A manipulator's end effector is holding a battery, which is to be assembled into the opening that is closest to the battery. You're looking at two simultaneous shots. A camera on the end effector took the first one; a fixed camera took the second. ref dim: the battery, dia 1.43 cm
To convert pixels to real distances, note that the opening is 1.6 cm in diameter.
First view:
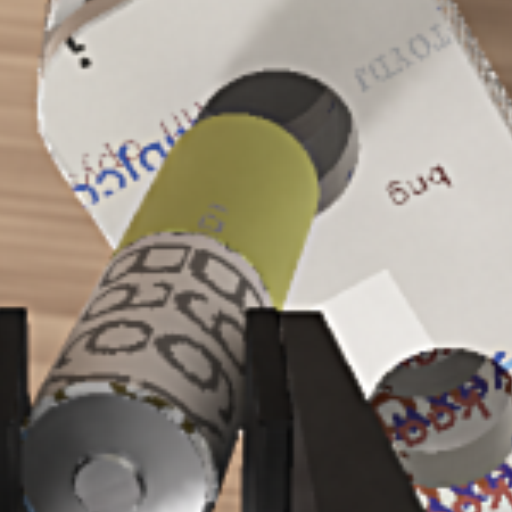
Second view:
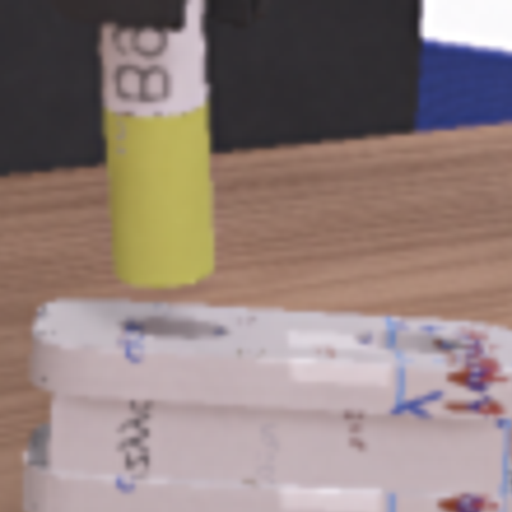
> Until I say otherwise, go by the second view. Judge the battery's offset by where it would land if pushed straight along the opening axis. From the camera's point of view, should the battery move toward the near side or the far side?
Toward the far side.
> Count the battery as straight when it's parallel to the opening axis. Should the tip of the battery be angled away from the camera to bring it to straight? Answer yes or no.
no
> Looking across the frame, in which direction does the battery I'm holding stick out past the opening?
To the left.
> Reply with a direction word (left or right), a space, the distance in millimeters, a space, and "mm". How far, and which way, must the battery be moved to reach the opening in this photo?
right 1.9 mm
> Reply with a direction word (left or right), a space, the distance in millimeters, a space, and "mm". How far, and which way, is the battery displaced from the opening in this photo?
left 1.9 mm
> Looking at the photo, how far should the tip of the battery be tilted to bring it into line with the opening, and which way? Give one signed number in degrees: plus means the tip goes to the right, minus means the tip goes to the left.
-6°
